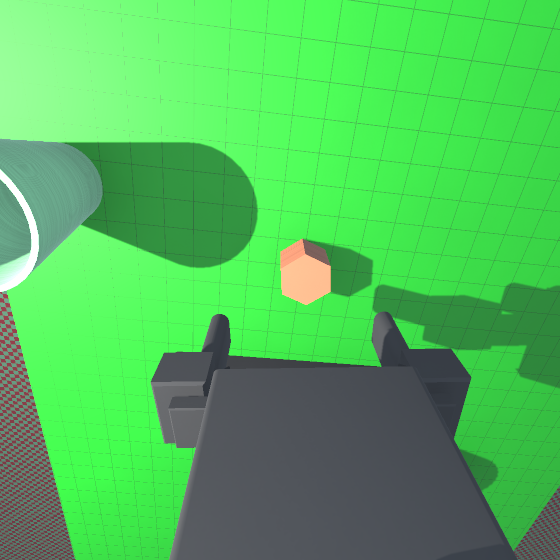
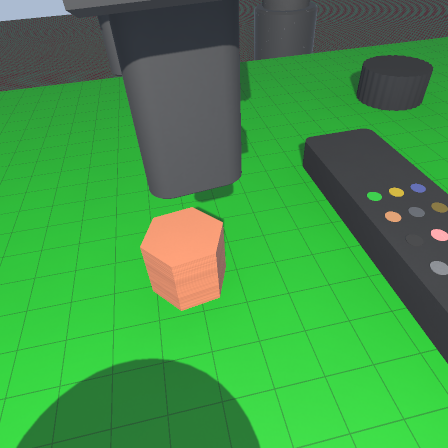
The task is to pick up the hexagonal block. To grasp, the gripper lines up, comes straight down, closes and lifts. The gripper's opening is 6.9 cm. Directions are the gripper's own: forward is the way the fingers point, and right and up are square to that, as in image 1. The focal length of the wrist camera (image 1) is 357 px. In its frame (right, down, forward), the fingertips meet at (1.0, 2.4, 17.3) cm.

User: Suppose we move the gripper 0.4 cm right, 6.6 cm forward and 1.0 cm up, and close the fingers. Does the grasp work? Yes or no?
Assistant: Yes

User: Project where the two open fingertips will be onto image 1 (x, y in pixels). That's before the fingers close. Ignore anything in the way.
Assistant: (248, 258) and (356, 256)

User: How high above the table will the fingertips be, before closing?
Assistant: 1.8 cm

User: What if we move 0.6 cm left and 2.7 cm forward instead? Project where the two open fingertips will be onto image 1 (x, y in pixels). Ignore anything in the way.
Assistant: (224, 302) and (349, 301)

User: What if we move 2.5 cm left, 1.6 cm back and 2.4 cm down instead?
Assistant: (177, 392) and (322, 390)
